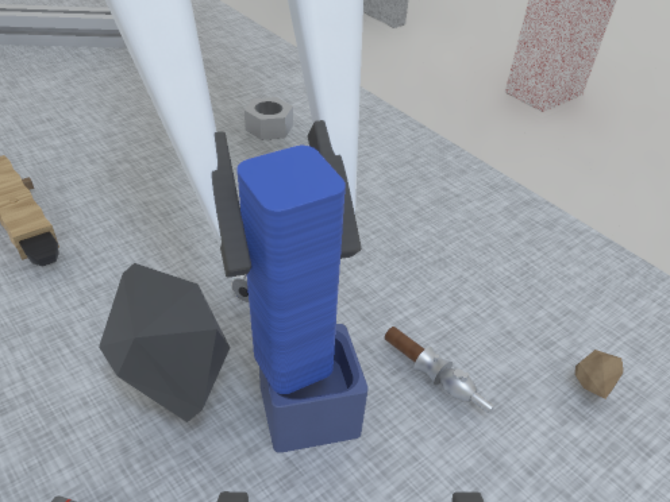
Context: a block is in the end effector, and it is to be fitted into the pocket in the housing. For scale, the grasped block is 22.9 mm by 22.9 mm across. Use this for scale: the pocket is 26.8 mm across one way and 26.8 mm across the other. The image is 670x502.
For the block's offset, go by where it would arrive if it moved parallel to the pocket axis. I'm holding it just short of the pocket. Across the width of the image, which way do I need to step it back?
To the right.

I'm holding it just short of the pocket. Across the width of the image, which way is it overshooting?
To the left.

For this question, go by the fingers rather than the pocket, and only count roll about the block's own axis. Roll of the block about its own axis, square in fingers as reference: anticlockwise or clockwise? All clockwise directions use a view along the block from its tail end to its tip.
Anticlockwise

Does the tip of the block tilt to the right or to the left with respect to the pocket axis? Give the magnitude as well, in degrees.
Right, 1°

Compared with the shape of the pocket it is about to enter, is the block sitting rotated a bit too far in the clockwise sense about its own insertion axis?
No

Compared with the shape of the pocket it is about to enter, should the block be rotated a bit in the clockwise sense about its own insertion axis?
Yes

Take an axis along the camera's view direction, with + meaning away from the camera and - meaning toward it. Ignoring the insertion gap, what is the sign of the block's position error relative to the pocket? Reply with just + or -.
-

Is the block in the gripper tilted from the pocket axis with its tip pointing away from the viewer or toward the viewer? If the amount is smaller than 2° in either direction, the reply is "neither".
Away

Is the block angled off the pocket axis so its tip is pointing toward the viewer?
No

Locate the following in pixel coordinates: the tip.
(293, 361)

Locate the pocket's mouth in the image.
(311, 362)

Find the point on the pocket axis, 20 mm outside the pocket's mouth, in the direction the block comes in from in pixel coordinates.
(313, 323)

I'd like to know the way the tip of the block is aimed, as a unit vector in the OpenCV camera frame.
[-0.05, 0.65, 0.76]

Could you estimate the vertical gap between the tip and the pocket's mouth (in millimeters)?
2 mm

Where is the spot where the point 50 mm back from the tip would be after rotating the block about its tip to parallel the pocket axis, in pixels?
(294, 251)

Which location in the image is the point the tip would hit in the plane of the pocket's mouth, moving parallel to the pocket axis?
(293, 364)

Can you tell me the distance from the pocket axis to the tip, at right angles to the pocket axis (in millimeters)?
7 mm
